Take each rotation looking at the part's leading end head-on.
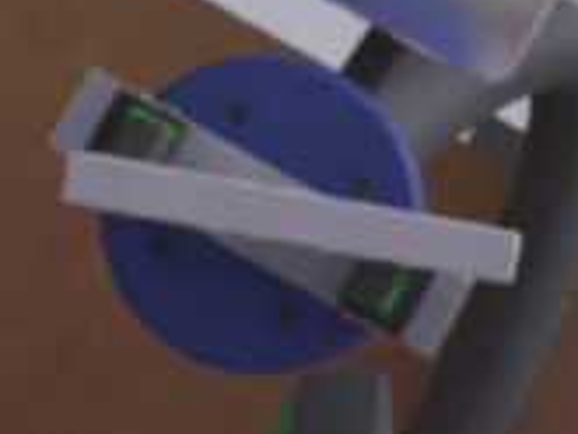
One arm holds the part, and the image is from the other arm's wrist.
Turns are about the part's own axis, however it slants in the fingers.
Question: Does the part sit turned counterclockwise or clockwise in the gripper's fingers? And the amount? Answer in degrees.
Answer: 19° counterclockwise
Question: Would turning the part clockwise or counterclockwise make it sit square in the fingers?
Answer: clockwise
